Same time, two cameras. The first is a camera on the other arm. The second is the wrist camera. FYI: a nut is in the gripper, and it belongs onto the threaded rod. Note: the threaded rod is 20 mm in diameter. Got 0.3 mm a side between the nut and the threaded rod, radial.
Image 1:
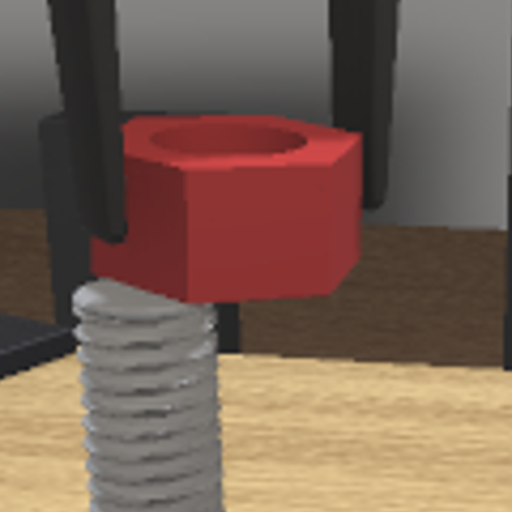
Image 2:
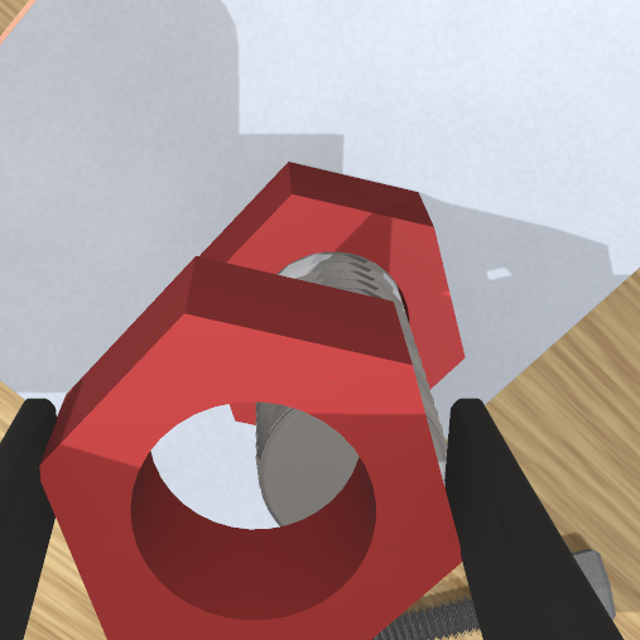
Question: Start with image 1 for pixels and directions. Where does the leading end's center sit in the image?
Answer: (230, 267)
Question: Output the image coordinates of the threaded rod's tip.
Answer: (144, 290)
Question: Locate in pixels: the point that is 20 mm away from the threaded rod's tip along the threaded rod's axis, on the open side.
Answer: (135, 140)
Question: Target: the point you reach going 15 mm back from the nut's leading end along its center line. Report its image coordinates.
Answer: (229, 155)
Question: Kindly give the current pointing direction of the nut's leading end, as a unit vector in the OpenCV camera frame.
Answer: [-0.03, 0.90, 0.43]
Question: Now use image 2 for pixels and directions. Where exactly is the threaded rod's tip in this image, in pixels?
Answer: (353, 476)
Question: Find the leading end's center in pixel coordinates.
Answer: (255, 434)
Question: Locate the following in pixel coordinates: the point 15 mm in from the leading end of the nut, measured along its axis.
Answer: (253, 505)
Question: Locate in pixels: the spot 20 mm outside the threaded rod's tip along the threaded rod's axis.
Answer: (370, 584)
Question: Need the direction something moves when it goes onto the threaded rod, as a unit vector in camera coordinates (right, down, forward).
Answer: [0.00, -0.47, 0.88]
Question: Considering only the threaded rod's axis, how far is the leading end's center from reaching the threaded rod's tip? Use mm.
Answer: 3.3 mm
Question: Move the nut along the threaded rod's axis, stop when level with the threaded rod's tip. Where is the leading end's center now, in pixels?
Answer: (255, 420)
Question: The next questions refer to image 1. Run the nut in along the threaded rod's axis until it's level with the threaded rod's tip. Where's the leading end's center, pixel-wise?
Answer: (231, 290)
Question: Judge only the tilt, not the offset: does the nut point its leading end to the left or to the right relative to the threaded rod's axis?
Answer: left
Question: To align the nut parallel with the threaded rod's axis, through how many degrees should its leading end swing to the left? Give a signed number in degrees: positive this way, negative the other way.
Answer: -1.6
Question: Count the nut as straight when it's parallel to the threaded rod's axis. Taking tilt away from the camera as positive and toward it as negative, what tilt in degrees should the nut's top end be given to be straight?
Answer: +1.9°
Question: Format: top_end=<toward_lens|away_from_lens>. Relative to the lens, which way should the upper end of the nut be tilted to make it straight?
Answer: top_end=away_from_lens
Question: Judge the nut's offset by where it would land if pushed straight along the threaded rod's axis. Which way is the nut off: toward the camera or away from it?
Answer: Toward the camera, 1.6 mm.
